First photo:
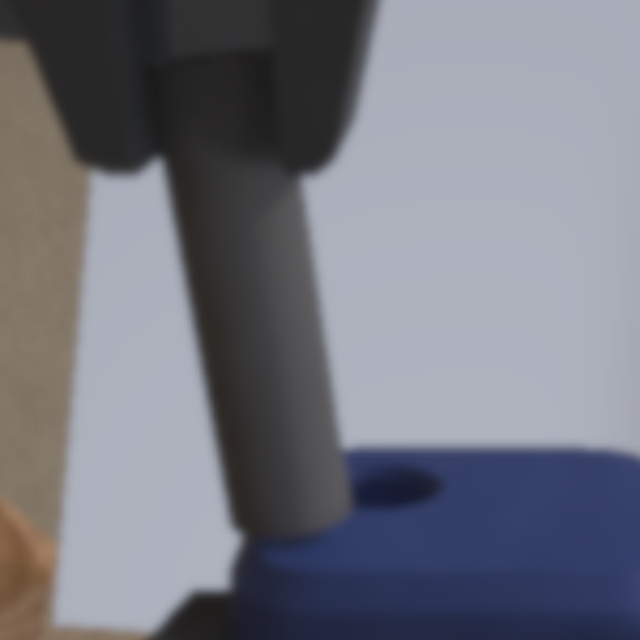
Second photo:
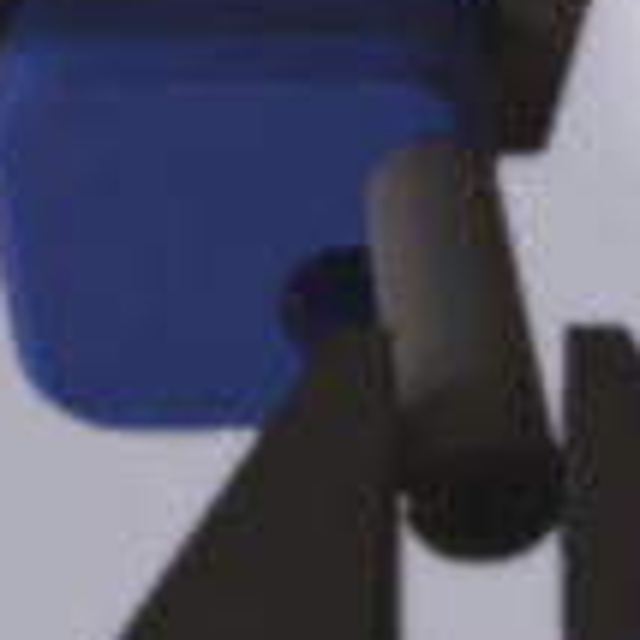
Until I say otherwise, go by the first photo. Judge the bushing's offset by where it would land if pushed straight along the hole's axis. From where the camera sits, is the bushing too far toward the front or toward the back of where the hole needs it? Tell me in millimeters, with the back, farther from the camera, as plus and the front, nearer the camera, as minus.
-8.3 mm

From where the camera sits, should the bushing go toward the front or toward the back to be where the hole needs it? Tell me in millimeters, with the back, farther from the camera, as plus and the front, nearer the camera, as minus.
+8.3 mm

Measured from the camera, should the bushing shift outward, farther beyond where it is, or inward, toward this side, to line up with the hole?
Outward

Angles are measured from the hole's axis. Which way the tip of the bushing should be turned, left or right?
It should be turned to the left.

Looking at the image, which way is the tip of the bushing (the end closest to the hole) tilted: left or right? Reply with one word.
right

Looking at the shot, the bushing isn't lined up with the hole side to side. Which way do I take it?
Right

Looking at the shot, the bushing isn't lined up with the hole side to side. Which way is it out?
Left
